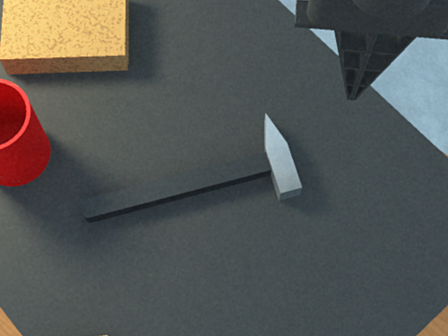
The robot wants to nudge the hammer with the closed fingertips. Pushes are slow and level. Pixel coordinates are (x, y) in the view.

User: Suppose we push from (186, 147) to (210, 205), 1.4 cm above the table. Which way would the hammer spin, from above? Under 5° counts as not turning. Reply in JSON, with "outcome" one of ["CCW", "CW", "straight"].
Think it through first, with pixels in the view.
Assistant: In the view, it goes mostly down.
The center of mass is at (266, 165).
The push's line passes left of the center of mass.
Pushing down, left of the center of mass, turns it counterclockwise.
Answer: {"outcome": "CCW"}
